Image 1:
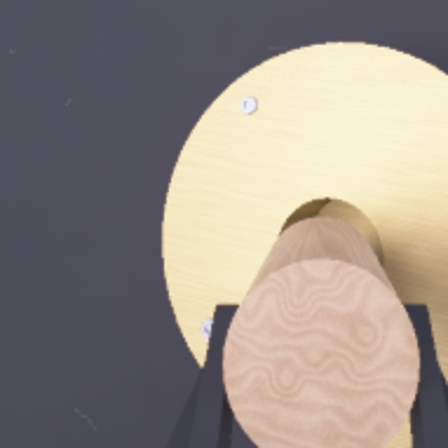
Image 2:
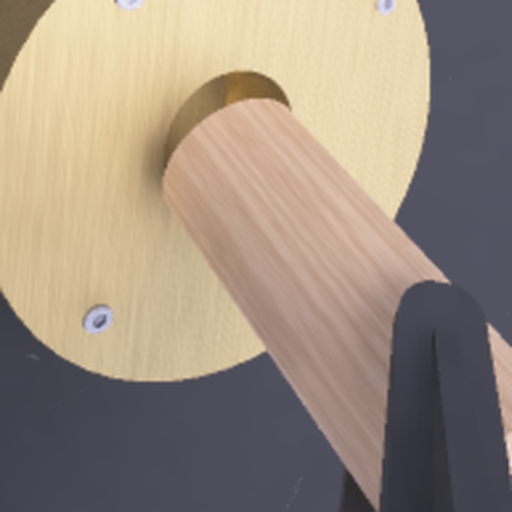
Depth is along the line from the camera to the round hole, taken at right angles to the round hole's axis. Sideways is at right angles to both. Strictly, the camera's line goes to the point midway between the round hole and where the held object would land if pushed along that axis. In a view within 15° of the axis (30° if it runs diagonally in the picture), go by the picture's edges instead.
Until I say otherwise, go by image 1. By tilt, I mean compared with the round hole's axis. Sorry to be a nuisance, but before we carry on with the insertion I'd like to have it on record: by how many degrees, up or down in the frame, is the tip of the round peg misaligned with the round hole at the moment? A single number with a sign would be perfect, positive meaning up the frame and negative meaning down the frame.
+8°
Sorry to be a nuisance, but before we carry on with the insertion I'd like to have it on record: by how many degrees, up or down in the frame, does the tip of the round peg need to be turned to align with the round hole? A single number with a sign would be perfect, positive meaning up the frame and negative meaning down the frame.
-8°
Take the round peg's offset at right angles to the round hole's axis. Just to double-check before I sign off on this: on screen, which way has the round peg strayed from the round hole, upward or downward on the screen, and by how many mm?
Downward, 3.5 mm
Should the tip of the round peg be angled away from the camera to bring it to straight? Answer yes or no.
no
